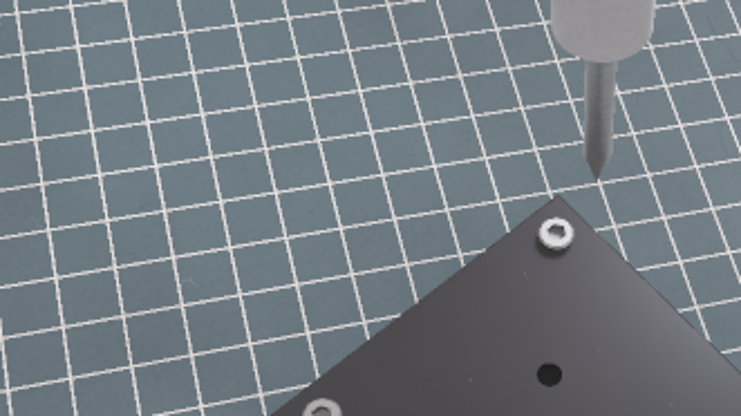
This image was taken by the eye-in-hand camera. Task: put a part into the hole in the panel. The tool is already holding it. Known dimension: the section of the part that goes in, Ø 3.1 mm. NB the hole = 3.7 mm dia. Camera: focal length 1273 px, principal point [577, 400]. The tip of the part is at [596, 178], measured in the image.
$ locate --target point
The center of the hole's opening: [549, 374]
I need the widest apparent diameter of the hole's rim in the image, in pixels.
26 px
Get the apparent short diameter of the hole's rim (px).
23 px
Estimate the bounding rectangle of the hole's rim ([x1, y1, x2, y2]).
[536, 362, 562, 386]
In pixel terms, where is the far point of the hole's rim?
[550, 363]
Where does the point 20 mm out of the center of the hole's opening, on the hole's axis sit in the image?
[556, 314]
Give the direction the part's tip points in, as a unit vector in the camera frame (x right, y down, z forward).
[-0.01, 0.46, 0.89]
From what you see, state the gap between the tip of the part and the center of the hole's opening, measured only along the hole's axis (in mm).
48.6 mm
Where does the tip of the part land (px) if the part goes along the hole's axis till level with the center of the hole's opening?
[570, 356]
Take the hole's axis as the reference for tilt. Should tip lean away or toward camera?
away
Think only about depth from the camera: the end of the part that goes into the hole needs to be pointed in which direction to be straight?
Away from the camera
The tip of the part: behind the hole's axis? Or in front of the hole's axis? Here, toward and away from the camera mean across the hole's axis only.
Behind
